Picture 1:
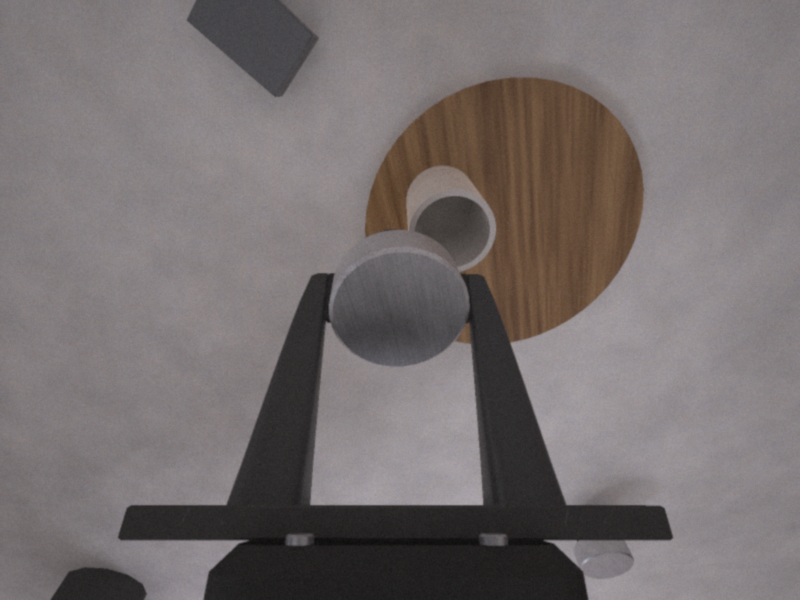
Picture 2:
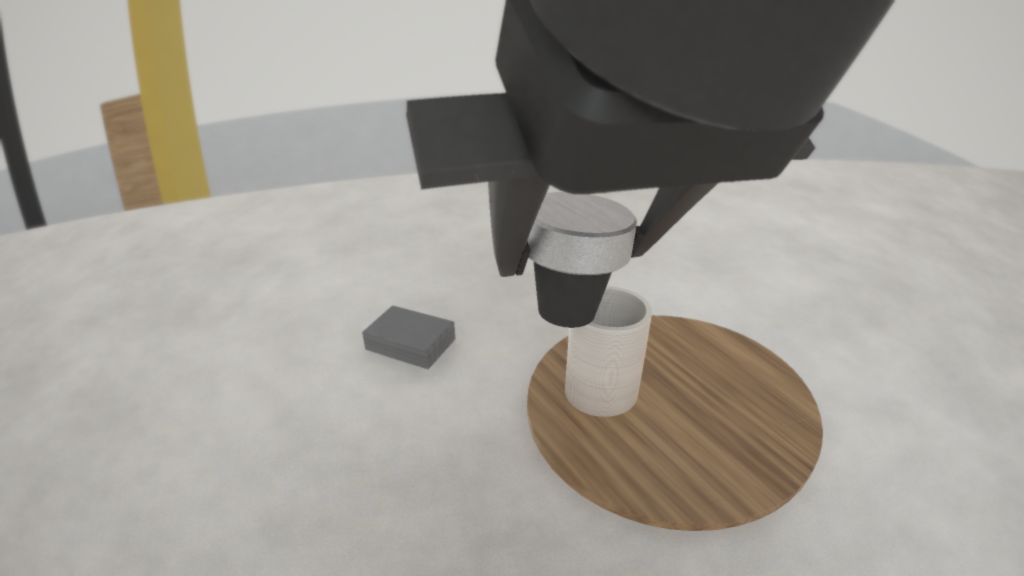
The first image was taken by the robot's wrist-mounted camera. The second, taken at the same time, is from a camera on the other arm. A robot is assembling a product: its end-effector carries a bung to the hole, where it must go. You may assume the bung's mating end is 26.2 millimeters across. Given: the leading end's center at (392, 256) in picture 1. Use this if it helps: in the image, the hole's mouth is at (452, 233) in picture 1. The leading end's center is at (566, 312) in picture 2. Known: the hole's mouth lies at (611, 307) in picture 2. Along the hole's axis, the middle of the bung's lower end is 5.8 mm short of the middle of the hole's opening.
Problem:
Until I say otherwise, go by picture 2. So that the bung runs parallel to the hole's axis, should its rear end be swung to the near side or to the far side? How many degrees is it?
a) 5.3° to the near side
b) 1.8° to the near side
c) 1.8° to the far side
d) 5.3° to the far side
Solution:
b
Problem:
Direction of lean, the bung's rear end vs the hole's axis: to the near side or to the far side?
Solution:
far side
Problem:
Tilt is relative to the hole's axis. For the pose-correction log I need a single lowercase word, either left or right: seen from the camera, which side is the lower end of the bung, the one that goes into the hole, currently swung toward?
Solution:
left
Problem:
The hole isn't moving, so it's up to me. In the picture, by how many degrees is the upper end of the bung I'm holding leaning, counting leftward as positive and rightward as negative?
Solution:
-3.7°
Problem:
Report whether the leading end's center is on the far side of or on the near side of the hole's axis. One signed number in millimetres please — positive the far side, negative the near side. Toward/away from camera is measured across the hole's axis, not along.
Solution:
-15.0
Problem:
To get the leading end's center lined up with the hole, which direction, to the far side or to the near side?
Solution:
far side
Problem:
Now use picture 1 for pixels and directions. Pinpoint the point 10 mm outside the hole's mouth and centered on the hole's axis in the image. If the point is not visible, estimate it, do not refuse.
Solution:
(455, 244)
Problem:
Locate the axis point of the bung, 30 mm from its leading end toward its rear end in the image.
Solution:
(398, 300)
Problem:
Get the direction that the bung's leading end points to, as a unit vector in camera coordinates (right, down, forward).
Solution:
[-0.07, -0.50, 0.86]
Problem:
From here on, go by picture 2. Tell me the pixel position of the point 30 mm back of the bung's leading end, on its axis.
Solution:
(577, 232)
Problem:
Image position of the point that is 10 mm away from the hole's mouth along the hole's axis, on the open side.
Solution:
(613, 283)
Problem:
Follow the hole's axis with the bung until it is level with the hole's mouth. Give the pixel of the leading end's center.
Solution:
(565, 326)
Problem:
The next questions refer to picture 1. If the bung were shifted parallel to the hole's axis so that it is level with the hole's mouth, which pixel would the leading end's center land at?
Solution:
(392, 250)
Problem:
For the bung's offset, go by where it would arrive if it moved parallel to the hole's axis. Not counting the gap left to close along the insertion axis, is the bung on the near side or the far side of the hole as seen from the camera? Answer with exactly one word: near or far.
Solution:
far
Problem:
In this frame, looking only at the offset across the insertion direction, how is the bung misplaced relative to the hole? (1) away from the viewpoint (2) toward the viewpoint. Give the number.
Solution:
1
